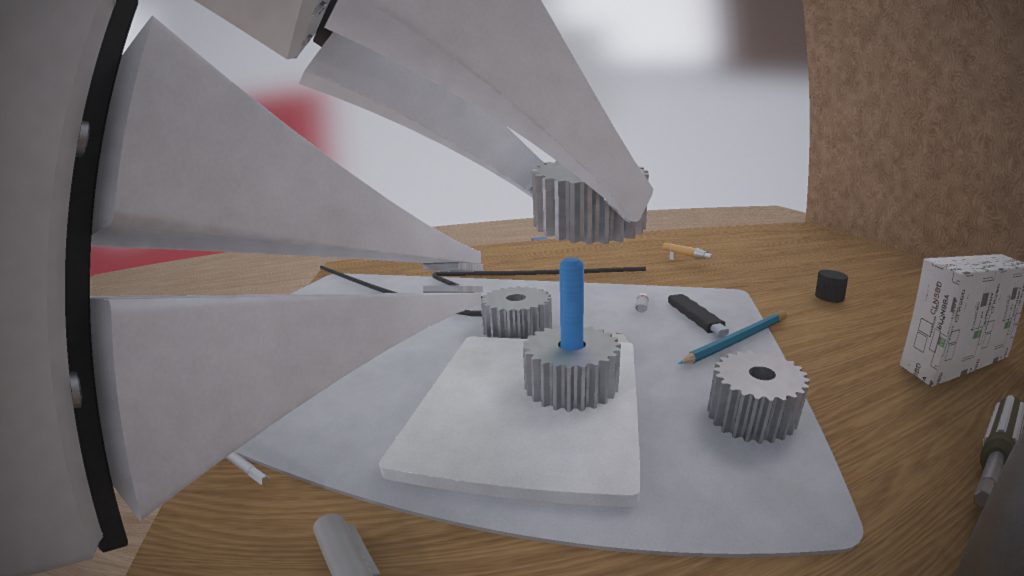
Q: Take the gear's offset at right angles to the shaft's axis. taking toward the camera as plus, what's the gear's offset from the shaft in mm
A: +8.5 mm
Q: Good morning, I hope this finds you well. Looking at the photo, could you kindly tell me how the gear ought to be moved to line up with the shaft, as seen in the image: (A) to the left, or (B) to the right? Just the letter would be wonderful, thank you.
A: A
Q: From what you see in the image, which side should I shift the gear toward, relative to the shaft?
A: The left
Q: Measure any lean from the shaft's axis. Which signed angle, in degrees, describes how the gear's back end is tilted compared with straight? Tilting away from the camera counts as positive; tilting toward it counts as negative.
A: -9°
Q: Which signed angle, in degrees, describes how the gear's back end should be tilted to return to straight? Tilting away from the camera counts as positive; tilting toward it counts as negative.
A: +9°
